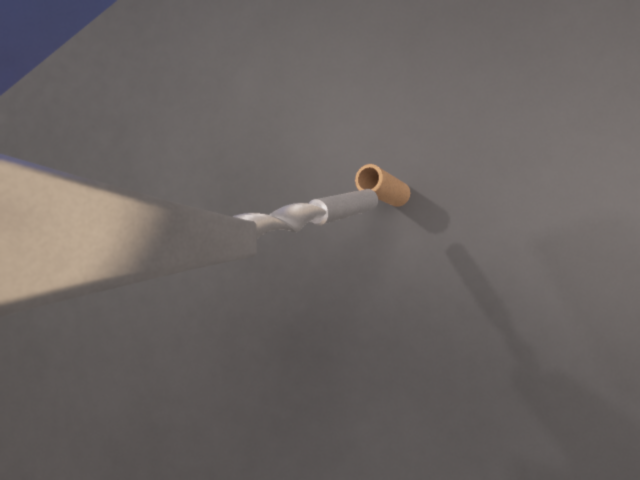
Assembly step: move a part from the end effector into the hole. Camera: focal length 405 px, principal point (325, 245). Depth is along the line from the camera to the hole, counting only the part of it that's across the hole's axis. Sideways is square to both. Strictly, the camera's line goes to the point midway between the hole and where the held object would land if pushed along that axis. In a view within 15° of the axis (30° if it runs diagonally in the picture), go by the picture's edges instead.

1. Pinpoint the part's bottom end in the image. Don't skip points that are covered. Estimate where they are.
(369, 199)
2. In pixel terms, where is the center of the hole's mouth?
(368, 178)
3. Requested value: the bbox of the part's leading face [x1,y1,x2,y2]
[361, 191, 377, 208]
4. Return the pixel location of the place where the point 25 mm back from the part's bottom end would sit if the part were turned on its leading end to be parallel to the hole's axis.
(344, 189)
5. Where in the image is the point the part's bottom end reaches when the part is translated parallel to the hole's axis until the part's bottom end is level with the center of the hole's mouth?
(377, 202)
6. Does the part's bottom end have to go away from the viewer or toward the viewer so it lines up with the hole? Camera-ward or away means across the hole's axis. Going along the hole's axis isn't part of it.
away
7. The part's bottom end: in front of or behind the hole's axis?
in front
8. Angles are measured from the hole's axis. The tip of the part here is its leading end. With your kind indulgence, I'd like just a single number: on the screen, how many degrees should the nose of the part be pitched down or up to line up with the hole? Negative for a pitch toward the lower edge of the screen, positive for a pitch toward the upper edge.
-16°
